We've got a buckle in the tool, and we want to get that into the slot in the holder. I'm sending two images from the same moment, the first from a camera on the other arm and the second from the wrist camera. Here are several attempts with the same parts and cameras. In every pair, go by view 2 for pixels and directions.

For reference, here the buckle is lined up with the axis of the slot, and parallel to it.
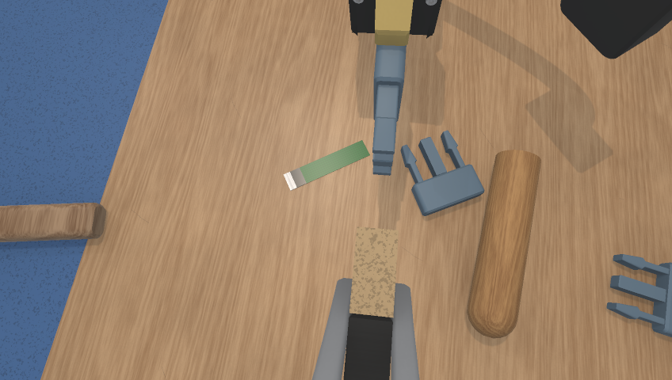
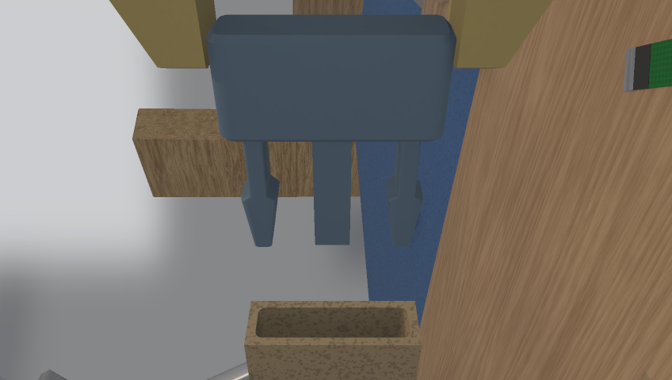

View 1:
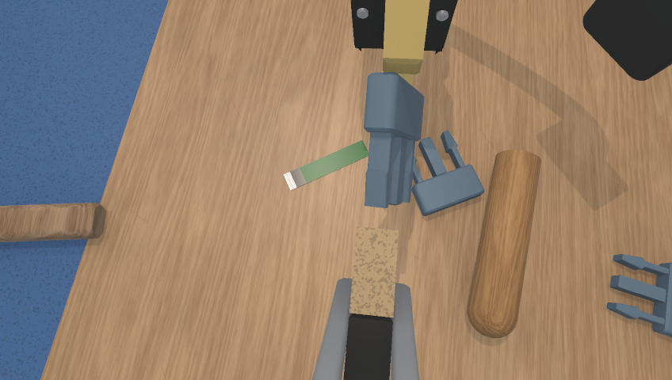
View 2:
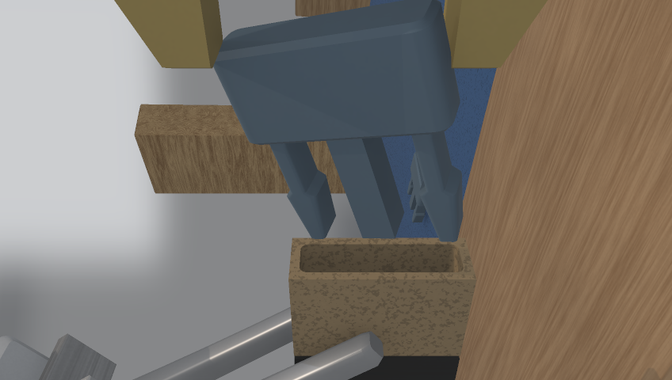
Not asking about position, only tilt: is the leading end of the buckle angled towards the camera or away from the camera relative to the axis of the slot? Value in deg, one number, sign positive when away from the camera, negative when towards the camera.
2.3

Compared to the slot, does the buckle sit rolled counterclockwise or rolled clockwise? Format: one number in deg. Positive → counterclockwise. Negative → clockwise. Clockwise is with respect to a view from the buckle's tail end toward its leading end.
-19.7
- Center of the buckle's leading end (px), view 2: [384, 226]
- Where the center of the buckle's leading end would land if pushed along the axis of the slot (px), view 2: [381, 269]

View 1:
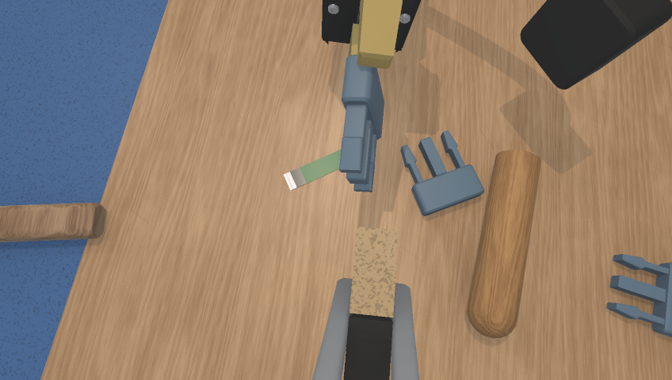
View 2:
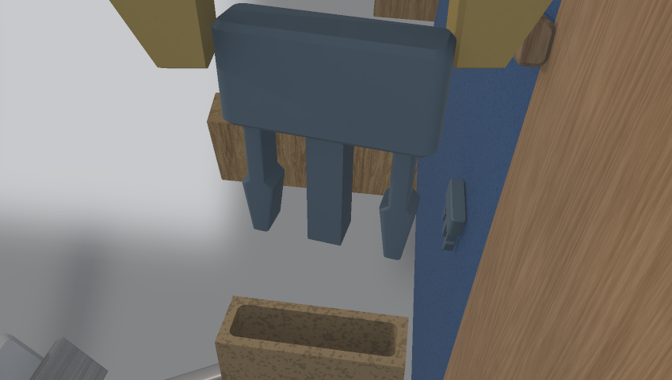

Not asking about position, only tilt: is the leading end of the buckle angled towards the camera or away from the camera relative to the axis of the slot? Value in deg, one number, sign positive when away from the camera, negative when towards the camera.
0.6

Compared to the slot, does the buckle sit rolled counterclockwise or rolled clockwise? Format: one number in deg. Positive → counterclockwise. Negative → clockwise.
-7.7
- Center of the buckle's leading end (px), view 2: [329, 231]
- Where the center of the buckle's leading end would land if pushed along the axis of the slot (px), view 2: [329, 298]

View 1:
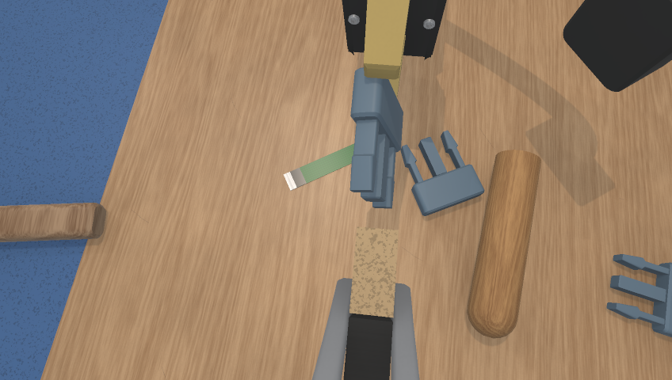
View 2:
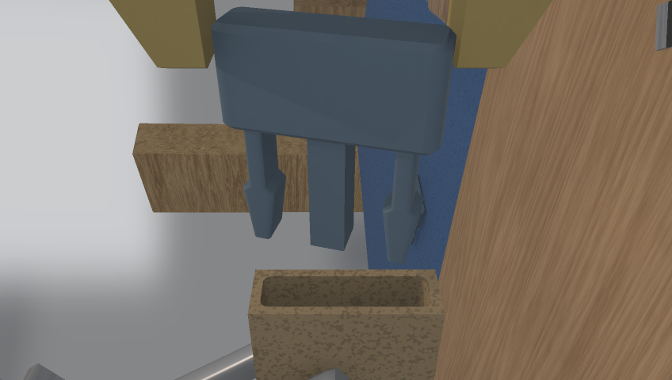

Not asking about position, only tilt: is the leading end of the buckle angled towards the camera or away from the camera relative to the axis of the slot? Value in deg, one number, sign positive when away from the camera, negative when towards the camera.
0.0

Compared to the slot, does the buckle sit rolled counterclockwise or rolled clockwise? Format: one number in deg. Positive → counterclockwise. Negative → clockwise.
-15.6
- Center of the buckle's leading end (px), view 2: [332, 238]
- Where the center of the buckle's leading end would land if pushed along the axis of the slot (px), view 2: [332, 282]

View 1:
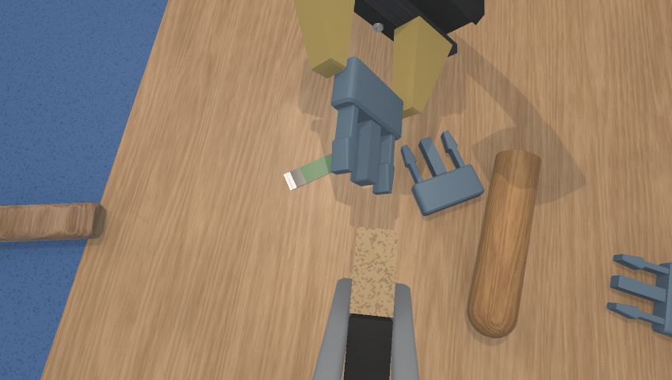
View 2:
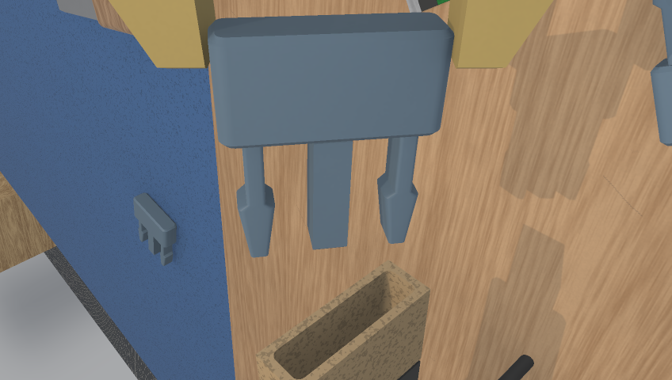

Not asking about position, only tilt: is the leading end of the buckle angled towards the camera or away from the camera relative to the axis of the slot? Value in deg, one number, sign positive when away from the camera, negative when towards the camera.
-2.2

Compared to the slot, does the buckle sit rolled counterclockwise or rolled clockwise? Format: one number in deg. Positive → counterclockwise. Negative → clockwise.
-32.6
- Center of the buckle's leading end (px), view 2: [326, 237]
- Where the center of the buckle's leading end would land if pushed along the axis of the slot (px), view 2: [328, 301]

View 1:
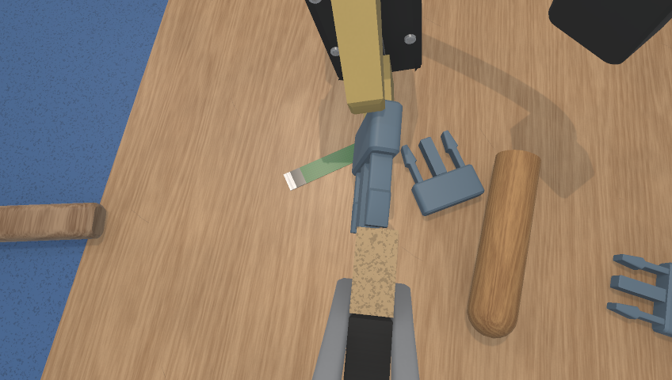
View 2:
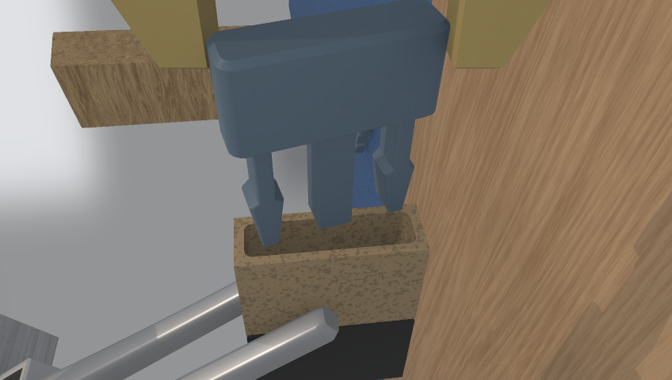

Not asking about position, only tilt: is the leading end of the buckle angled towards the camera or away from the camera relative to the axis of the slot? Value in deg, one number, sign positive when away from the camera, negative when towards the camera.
0.3

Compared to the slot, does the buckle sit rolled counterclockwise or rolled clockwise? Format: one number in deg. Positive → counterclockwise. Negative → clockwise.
13.3
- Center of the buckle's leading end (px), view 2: [329, 214]
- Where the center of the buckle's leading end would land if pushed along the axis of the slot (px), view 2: [329, 219]
